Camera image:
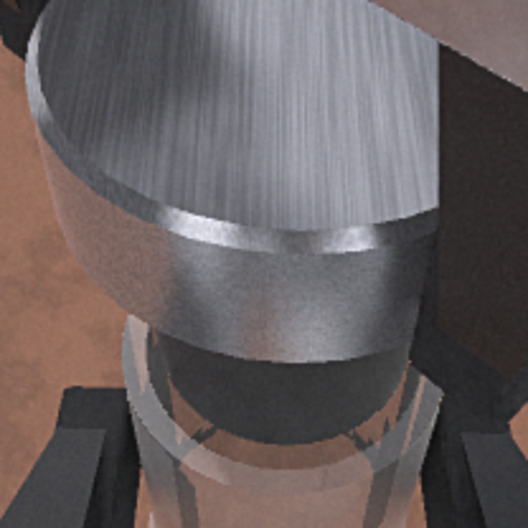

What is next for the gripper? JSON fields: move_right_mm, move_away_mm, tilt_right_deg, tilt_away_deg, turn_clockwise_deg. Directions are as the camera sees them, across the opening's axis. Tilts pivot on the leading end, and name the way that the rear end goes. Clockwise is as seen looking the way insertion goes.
{"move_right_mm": 0.0, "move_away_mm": 0.0, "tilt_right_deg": 0, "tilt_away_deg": 0, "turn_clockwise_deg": 0}
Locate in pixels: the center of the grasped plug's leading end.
(284, 332)
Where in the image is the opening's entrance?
(284, 342)
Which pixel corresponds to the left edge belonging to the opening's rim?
(147, 335)
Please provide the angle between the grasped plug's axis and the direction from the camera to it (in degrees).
34°
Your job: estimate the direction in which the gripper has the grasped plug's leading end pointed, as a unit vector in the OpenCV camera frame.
[0.00, 0.64, 0.77]
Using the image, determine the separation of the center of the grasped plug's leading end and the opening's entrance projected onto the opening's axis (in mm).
1.7 mm
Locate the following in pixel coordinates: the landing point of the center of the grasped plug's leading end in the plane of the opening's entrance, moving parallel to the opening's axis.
(284, 342)
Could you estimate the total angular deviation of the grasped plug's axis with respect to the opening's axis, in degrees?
0°
